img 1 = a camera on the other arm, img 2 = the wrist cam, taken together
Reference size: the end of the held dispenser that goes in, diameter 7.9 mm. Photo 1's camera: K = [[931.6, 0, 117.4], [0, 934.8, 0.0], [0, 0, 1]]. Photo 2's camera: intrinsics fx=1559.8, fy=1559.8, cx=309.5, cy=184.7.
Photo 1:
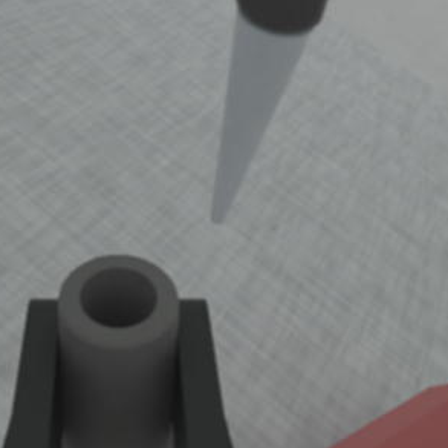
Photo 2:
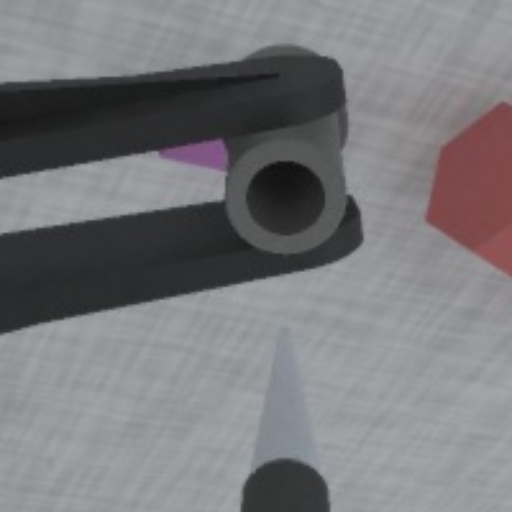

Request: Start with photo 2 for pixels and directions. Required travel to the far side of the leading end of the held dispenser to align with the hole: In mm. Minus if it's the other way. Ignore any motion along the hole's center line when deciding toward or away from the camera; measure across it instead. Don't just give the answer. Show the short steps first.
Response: Photo 2: tip at (285, 332), hole at (285, 198)
Photo 1: tip at (216, 219), hole at (118, 296)
Let g be the gap along the axis, d the offset away from photo 2's camera, and s the offset to the right in photo 2
s ≈ -0.2 mm
In photo 2 it looks 15.6 mm out along the axis: 0.34 g + 0.94 d = 15.6
In photo 1 it looks 8.5 mm out along the axis: 0.67 g - 0.08 d + 0.74 s = 8.5
Solving: g = 14.3 mm, d = 11.4 mm
Answer: -11.4
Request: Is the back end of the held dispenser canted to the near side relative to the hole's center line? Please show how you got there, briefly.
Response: Tip at (285, 332)
20 mm back along its center line: (285, 438)
If it were straight, that would be at (286, 414)
The difference has a component of 25.4 px to the far side
At about 8.52 px/mm, that's 25.4 / 8.52 = 3.0 mm
Its back end leans asin(3.0 / 20) = 9° that way, so its tip points to the near side
Answer: no
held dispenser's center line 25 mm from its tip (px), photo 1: (268, 41)
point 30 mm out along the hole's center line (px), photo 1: (120, 100)
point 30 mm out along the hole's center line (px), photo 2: (287, 297)
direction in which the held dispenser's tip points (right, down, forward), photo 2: [-0.01, -0.47, 0.88]
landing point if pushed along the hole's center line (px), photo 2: (285, 283)
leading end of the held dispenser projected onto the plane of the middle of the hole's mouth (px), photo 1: (209, 307)
